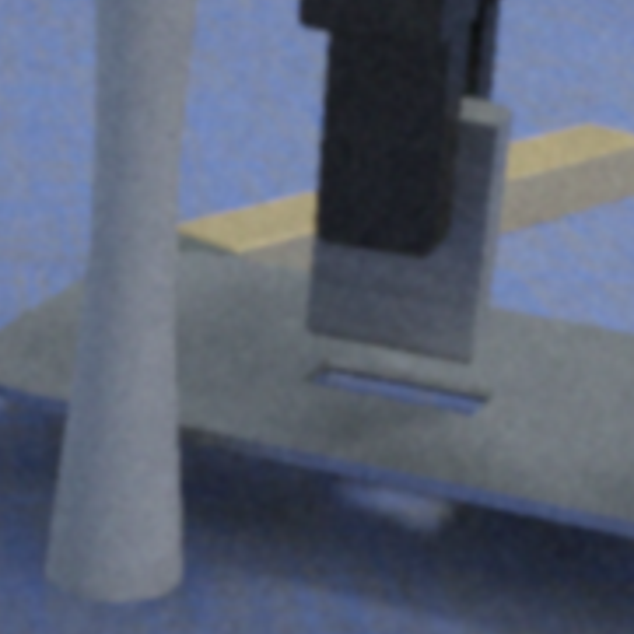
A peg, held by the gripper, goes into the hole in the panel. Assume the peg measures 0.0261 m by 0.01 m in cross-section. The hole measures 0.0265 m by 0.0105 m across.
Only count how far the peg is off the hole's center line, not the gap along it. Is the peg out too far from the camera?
No

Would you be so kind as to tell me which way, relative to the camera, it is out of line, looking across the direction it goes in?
Toward the camera

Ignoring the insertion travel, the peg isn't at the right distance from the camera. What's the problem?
It's too close to the camera.

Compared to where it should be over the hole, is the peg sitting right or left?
left

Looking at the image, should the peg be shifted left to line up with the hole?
No
